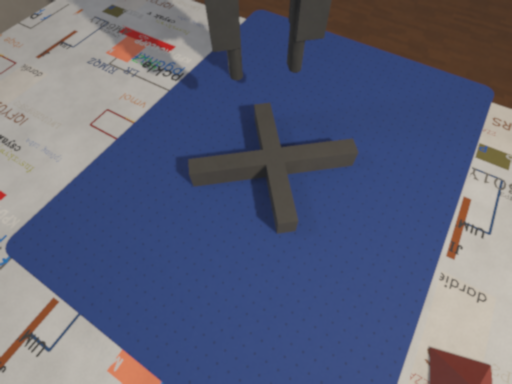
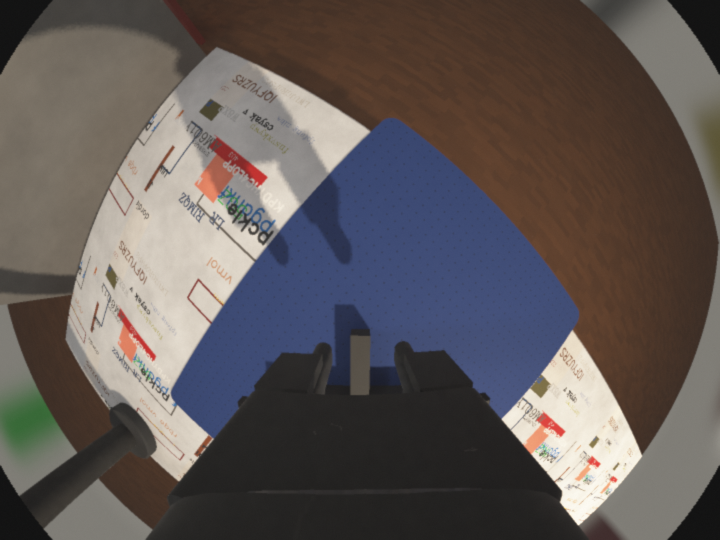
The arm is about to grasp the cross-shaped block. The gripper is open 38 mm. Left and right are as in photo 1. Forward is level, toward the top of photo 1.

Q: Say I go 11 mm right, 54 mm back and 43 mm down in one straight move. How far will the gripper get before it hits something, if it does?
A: About 61 mm
